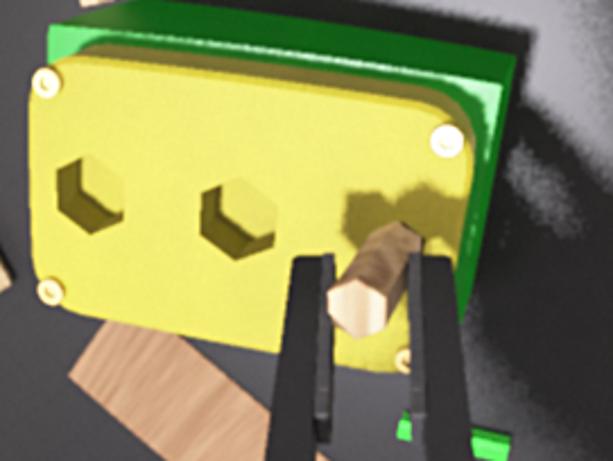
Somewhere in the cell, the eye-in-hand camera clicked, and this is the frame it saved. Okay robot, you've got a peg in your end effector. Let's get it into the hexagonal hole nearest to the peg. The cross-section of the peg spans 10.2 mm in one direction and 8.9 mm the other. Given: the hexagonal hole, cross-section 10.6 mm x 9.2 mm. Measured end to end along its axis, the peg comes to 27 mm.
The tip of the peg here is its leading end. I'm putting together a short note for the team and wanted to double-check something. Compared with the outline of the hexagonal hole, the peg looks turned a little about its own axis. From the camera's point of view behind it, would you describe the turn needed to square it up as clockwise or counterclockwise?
Clockwise
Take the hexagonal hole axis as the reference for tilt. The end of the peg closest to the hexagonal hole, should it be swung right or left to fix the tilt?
It should be swung left.
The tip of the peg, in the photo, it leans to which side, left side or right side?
right
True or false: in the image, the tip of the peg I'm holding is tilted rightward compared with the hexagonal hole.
True
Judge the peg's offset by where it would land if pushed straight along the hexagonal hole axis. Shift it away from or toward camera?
Away
